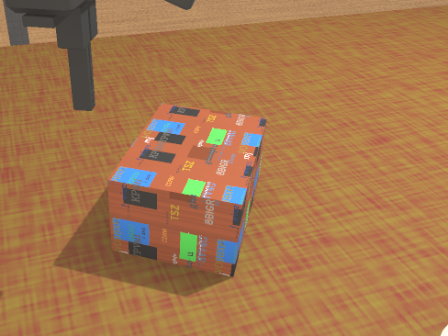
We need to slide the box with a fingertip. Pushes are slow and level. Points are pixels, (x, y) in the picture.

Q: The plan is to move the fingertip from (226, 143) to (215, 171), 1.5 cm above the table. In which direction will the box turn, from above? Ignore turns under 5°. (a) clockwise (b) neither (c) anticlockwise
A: b
